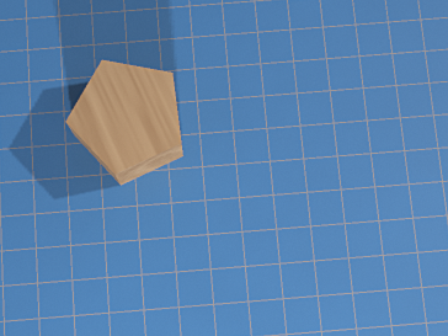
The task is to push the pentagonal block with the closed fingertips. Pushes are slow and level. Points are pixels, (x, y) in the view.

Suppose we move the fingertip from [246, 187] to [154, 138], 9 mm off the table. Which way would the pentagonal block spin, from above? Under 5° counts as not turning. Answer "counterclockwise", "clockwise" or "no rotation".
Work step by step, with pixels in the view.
In the view, it goes mostly left.
The center of mass is at [130, 121]. Projected to the push's height, it's at [131, 125].
The push's line passes through the center of mass.
Pushing left, through the center of mass, slides it with almost no turn.
Answer: no rotation
